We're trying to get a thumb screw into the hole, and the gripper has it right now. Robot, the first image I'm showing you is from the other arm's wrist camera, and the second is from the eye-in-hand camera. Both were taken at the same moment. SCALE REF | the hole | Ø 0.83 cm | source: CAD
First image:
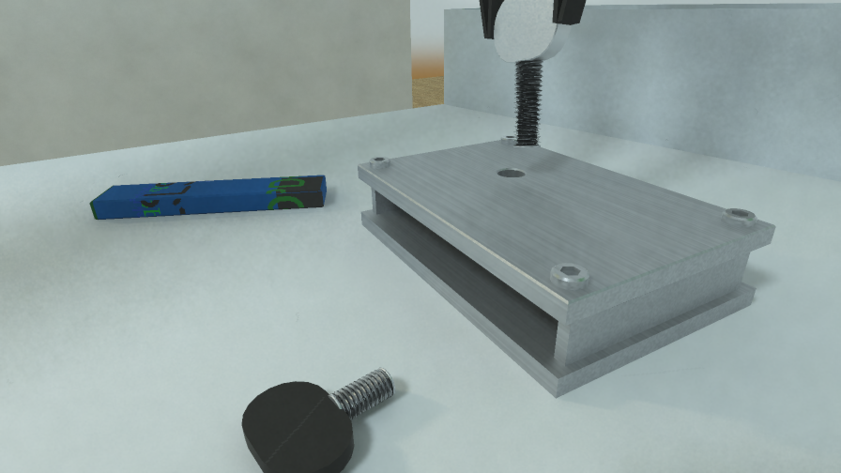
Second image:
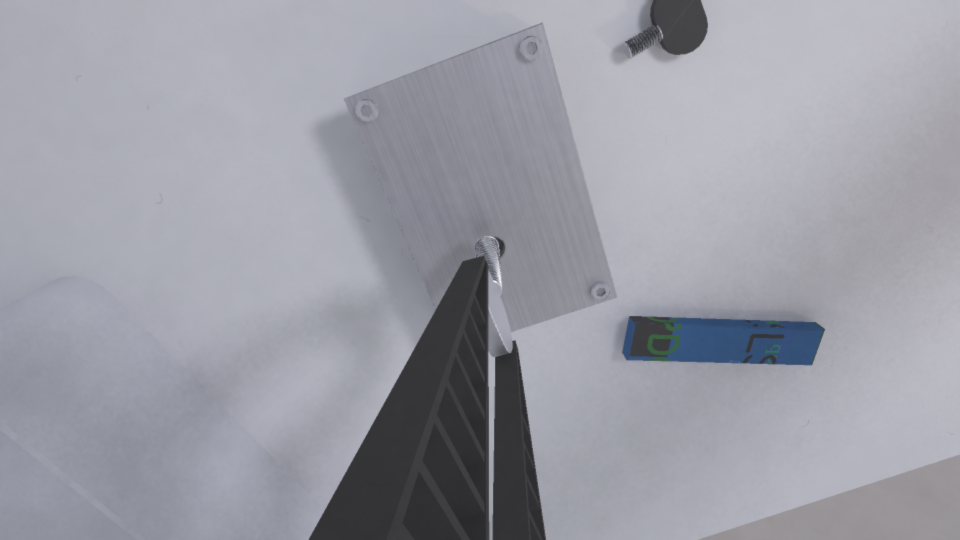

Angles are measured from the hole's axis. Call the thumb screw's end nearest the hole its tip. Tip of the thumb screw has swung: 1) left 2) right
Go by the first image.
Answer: 2

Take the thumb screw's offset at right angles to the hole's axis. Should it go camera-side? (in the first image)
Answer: No.

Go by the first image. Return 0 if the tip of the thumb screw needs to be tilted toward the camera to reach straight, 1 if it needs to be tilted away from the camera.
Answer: 1

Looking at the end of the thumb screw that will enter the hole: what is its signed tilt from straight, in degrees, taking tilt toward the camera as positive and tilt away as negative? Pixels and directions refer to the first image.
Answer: 13°

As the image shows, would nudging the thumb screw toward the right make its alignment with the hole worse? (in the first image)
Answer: Yes

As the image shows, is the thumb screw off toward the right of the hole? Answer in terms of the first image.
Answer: Yes
